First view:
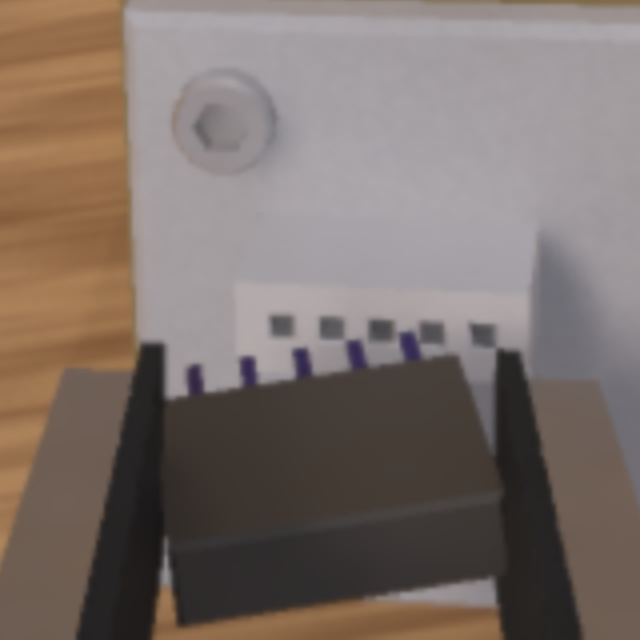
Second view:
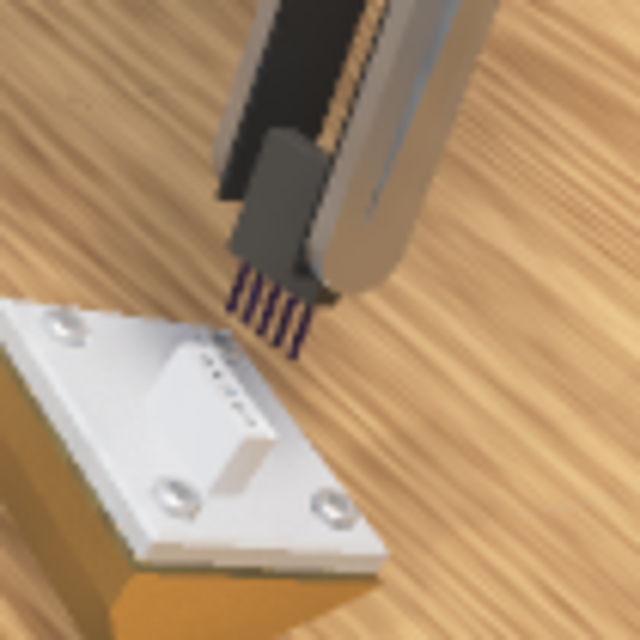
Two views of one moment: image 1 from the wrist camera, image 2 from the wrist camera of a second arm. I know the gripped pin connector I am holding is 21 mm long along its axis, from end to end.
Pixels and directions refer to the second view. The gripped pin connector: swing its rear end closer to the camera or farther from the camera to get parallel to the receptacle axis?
Closer
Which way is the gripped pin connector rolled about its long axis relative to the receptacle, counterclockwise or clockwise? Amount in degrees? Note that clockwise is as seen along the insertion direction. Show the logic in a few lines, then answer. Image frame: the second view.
Across its tip, its midline runs from (227, 311) to (294, 359)
Matched to the receptacle, that would run from (231, 311) to (290, 359)
So it's rolled about 6° counterclockwise
=> 6° counterclockwise
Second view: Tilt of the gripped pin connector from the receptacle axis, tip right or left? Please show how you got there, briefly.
Tip at (260, 335)
20 mm back along its center line: (323, 158)
If it were straight, that would be at (358, 182)
The difference has a component of 42.5 px left
At about 9.87 px/mm, that's 42.5 / 9.87 = 4.3 mm
Its rear end leans asin(4.3 / 20) = 12° that way, so its tip points right
=> Right
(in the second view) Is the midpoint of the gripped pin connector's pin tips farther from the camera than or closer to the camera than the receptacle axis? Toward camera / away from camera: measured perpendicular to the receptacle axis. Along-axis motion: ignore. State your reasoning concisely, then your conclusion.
The second view: tip at (260, 335), receptacle at (228, 390)
The first view: tip at (300, 355), receptacle at (381, 332)
Let g be the gap along the axis, d the offset away from the second view's camera, and s the offset to the right in the second view
s ≈ -0.3 mm
In the second view it looks 6.5 mm out along the axis: 0.9 g + 0.44 d = 6.5
In the first view it looks -3.5 mm across the axis (right is positive): 0.83 d - 0.56 s = -3.5
Solving: g = 9.4 mm, d = -4.4 mm
=> Closer
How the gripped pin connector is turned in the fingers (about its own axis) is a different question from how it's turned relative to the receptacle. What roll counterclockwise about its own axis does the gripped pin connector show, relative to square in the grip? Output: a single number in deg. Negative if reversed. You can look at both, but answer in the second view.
8
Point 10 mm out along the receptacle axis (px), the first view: (358, 433)
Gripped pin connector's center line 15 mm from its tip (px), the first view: (329, 499)
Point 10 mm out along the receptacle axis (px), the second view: (275, 317)
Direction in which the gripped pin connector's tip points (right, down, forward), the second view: [-0.34, 0.92, 0.21]
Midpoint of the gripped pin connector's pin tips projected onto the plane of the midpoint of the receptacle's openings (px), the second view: (216, 404)
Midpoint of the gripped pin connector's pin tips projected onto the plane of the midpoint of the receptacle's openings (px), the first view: (326, 266)
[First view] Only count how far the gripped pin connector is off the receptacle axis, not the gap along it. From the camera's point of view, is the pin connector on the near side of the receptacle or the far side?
The near side.
